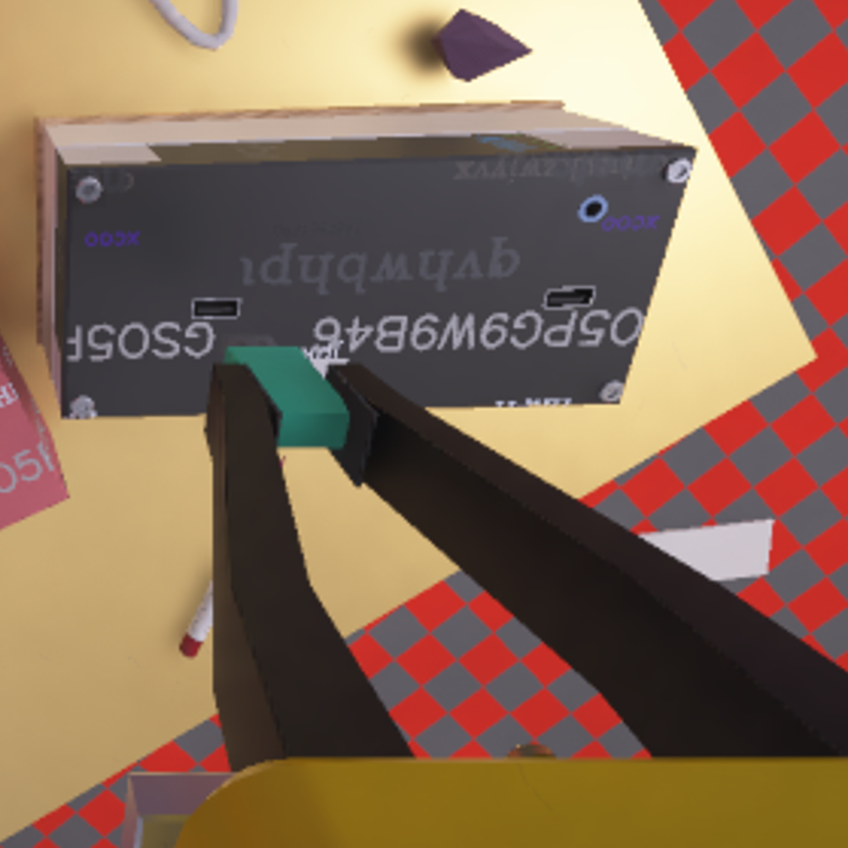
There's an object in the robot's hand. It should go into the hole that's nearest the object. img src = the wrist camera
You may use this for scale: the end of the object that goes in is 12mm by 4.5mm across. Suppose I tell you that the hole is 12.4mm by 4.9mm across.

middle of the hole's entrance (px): (215, 308)
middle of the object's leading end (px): (244, 343)
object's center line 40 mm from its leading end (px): (300, 418)
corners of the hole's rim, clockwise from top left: (194, 300), (239, 299), (237, 315), (192, 317)
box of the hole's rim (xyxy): [192, 299, 239, 317]
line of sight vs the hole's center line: 26°
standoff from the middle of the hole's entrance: 27.3 mm
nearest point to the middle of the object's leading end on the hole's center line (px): (244, 347)
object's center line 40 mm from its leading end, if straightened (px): (300, 418)
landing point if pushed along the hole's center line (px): (216, 304)

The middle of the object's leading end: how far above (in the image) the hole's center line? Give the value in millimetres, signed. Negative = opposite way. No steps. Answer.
1.1

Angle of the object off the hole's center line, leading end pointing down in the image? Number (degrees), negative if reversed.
0
